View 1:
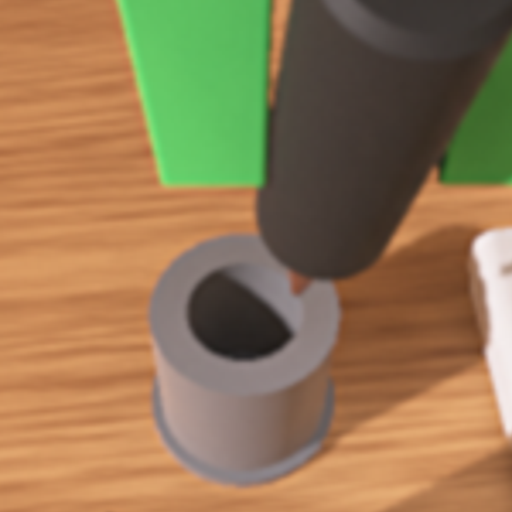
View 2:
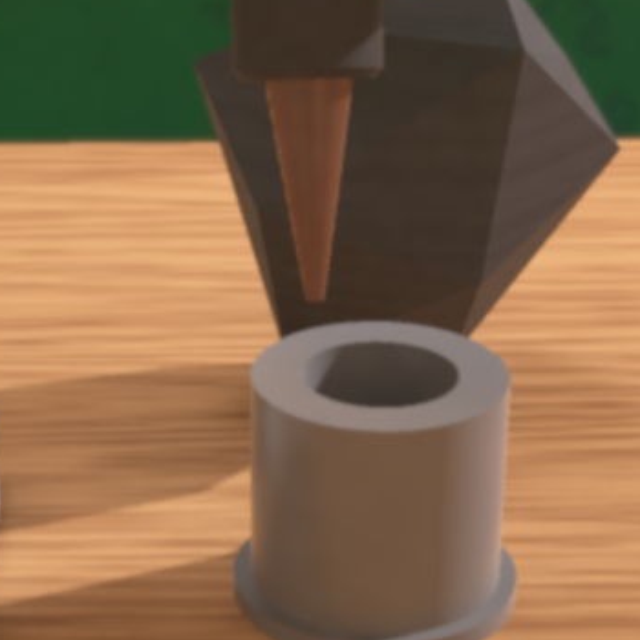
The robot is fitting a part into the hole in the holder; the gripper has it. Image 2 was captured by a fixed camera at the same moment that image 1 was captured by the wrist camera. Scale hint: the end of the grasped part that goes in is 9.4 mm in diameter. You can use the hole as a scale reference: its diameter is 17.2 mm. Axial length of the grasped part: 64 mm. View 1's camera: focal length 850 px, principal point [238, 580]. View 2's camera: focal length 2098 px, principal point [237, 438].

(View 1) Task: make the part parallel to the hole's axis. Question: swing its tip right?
Yes
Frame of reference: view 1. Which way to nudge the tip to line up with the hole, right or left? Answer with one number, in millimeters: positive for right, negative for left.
-7
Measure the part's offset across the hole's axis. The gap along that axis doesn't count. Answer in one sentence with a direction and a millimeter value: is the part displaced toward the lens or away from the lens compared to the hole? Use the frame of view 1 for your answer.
It is displaced 1 mm toward the lens.
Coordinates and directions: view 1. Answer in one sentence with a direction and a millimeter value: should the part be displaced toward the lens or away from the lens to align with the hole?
It should be displaced 1 mm away from the lens.
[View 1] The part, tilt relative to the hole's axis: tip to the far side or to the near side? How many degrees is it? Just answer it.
Far side, 17°
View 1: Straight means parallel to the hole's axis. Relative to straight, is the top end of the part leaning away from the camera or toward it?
It leans 17 degrees toward the camera.
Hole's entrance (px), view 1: [243, 311]
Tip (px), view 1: [296, 289]
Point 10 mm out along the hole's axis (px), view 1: [244, 266]
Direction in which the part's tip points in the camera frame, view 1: [-0.06, 0.02, 1.00]
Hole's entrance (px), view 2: [380, 373]
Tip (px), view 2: [315, 300]
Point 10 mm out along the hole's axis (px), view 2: [382, 288]
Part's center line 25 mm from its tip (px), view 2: [308, 65]
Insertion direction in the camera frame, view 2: [0.00, 0.89, 0.45]
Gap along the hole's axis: 7 mm
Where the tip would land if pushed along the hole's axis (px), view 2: [314, 363]
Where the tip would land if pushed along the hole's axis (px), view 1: [293, 322]
